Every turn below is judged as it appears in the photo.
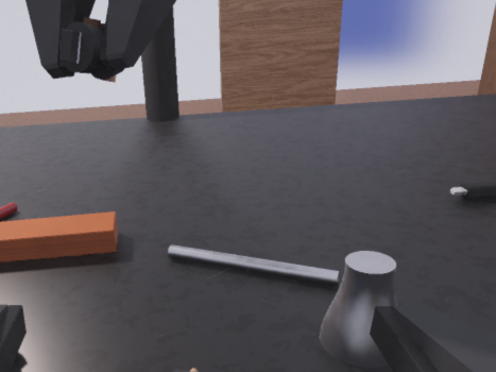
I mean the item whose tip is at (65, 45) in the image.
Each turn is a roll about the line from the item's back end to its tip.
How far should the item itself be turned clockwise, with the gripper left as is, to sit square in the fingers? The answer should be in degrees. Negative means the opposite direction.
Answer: -15
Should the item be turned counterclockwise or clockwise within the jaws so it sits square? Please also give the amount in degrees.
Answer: Counterclockwise, 15°
